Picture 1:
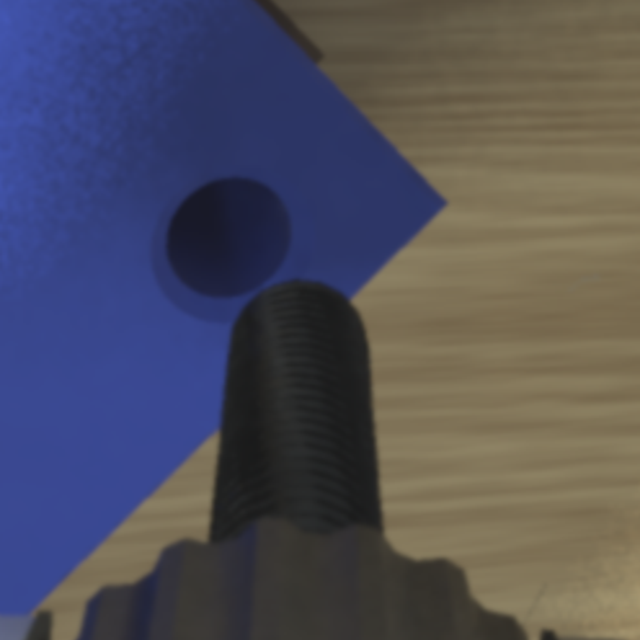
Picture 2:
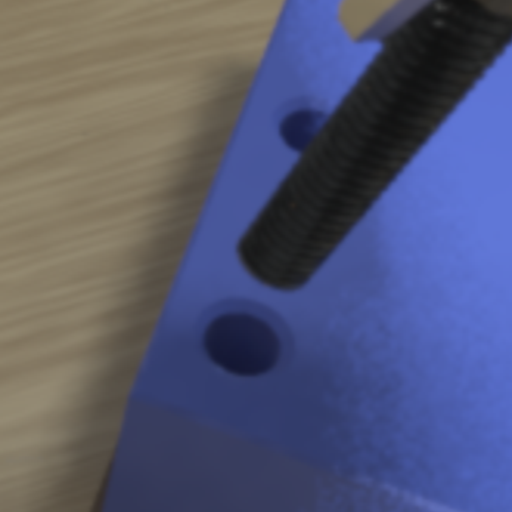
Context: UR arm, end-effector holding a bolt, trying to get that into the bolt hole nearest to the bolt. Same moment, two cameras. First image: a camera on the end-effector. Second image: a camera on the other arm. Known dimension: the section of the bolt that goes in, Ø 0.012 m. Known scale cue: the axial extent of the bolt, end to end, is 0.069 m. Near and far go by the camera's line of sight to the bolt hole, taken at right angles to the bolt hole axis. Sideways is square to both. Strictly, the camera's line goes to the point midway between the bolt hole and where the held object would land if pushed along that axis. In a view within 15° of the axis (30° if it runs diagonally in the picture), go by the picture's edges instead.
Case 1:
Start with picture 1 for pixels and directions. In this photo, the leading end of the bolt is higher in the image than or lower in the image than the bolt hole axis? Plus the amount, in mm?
0.0 mm
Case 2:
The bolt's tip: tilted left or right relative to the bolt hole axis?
right
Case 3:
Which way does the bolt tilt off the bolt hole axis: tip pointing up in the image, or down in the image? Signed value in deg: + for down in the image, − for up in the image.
+3
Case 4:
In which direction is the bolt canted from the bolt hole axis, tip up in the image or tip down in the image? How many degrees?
down, 3°
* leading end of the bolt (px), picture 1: (299, 342)
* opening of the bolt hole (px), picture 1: (234, 245)
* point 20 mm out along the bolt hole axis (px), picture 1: (291, 331)
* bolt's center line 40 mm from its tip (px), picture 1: (295, 590)
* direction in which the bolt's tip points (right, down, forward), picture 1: [-0.04, -0.24, 0.97]
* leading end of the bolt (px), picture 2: (271, 261)
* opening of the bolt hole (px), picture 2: (243, 338)
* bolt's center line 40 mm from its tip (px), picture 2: (424, 69)
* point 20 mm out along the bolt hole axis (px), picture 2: (268, 270)
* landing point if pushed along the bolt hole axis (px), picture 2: (243, 338)
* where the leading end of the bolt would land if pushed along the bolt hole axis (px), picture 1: (234, 245)
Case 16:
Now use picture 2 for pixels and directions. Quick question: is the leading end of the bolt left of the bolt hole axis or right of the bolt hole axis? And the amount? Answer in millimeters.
0.0 mm
